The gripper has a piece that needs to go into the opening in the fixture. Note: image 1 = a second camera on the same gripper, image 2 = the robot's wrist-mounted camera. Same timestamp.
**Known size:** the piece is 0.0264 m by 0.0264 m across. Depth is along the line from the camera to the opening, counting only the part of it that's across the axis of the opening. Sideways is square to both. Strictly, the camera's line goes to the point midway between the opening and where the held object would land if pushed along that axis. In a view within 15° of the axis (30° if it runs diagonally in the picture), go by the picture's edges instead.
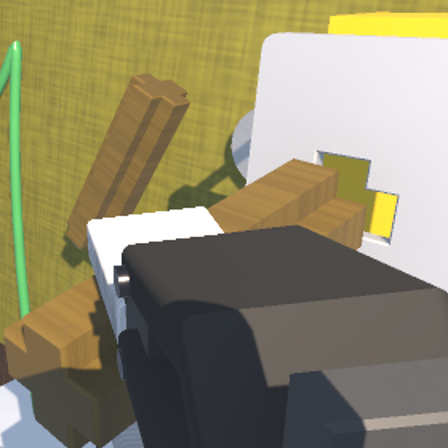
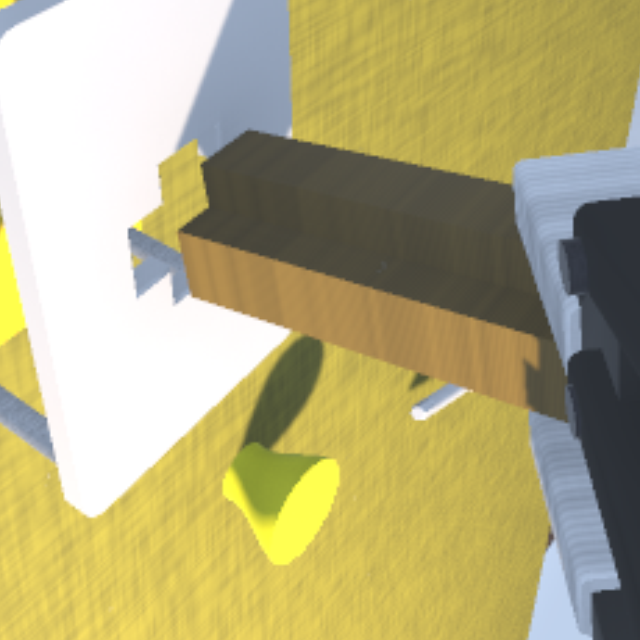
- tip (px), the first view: [312, 208]
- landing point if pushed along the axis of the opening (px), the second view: [209, 205]
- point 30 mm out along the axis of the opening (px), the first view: [276, 233]
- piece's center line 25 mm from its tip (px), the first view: [257, 245]

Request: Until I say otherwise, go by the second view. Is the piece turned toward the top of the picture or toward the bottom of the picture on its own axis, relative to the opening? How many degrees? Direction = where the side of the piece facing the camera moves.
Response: 2 deg up

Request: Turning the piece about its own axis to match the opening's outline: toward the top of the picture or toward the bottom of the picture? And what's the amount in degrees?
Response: 2 deg down
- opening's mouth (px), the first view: [333, 206]
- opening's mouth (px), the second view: [196, 215]

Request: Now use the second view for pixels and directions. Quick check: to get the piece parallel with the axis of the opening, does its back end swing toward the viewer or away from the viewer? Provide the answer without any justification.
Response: away

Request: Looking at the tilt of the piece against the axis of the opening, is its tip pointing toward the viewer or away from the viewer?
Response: away
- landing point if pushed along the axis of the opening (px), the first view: [322, 204]

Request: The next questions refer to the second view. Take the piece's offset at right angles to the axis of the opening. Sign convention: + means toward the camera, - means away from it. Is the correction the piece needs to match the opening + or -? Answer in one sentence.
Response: The correction is +.

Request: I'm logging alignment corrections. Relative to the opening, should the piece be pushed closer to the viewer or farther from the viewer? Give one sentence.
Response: It should be pushed closer to the viewer.
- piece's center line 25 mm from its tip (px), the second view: [368, 255]
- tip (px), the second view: [234, 218]
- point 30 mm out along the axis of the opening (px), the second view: [351, 294]

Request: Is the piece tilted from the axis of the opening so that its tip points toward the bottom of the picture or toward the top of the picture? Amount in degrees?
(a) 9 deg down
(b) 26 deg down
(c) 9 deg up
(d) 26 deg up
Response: a

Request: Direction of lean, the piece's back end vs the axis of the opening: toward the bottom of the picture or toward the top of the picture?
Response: up

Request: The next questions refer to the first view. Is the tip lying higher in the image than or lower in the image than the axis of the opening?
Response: higher
